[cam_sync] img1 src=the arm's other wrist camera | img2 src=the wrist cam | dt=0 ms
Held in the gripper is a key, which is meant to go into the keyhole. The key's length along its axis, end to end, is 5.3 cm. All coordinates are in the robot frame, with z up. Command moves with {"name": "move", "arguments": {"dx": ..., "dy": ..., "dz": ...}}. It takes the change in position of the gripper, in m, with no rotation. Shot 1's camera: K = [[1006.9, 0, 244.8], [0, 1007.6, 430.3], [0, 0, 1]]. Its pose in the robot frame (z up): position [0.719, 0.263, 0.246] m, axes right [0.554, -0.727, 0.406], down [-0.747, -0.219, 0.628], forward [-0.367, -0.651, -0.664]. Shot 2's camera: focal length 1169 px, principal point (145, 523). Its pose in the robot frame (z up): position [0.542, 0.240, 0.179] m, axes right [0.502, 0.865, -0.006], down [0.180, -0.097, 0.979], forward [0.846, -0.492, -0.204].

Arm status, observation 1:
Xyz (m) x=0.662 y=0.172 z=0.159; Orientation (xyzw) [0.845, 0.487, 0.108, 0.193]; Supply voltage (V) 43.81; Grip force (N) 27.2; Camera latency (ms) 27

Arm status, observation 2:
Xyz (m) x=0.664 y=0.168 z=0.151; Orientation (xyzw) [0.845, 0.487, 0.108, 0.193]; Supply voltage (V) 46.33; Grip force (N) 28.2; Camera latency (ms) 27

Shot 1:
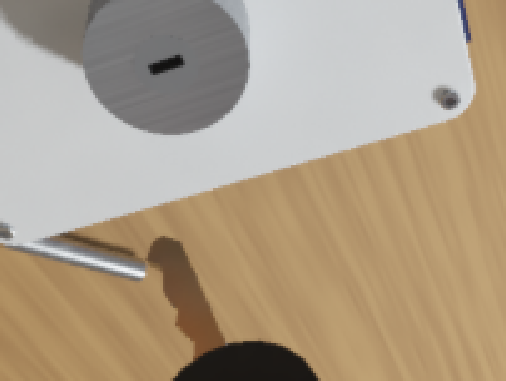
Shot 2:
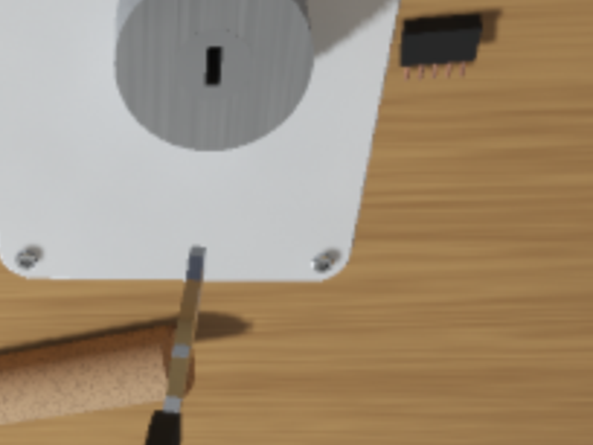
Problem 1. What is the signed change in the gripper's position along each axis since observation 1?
x=0.002 y=-0.004 z=-0.008

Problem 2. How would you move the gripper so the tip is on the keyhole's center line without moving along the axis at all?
{"name": "move", "arguments": {"dx": 0.002, "dy": 0.003, "dz": 0.000}}
